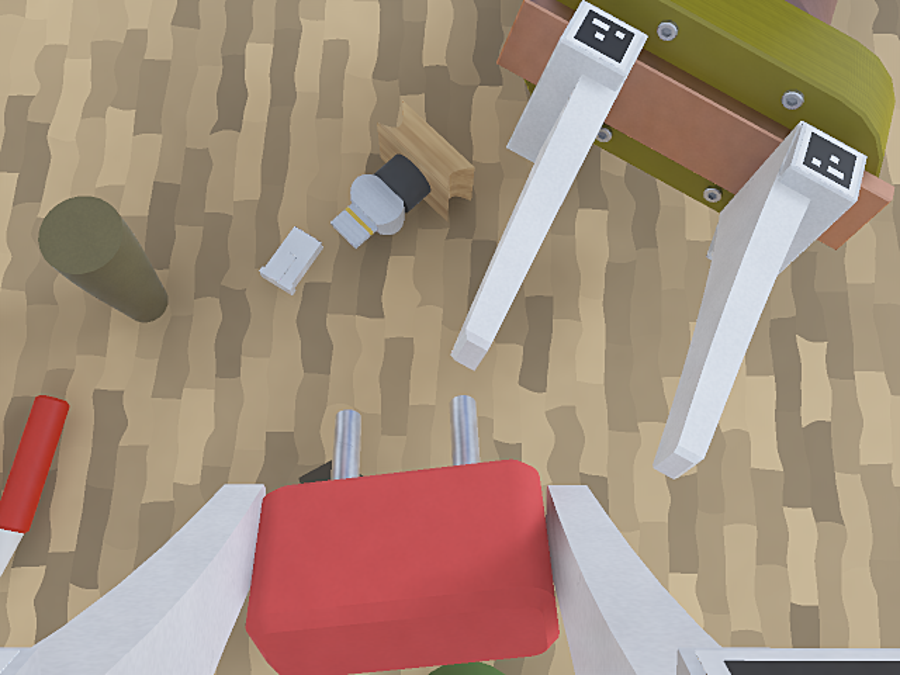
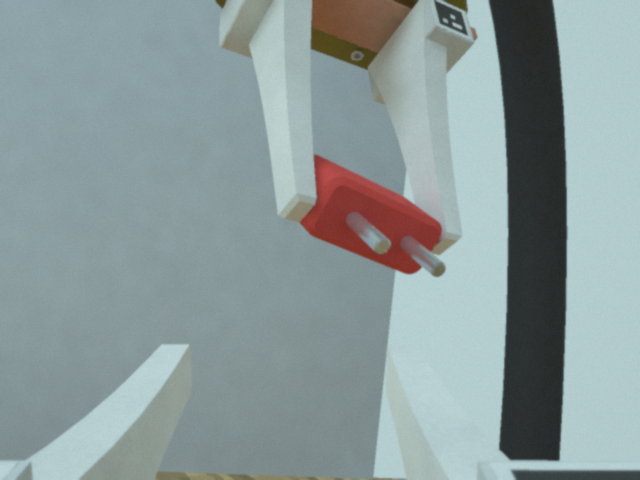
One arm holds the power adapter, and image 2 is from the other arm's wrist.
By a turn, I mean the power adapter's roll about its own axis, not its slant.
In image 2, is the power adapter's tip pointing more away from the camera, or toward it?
toward

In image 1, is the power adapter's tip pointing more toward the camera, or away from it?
away

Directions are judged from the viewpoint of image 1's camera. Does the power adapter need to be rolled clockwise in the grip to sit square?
yes

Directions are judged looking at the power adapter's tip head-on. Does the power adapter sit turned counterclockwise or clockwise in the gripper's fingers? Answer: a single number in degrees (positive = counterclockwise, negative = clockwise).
-9

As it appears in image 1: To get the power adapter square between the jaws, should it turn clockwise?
yes
